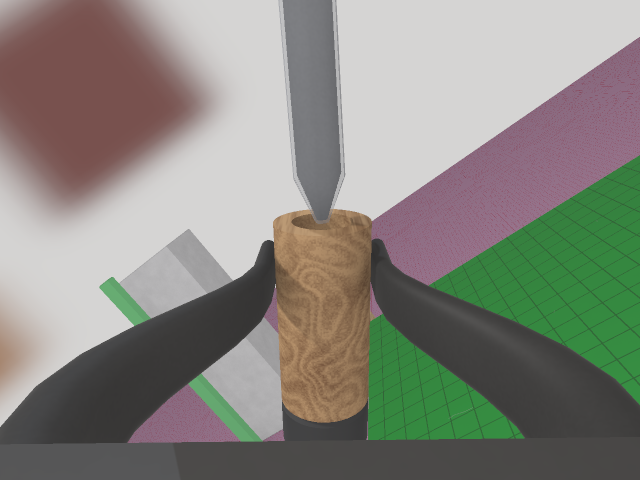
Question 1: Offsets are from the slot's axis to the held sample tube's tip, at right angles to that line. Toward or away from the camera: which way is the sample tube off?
Toward the camera

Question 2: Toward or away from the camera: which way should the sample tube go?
Away from the camera

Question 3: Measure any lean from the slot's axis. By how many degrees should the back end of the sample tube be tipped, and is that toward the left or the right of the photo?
2.9°, toward the right.
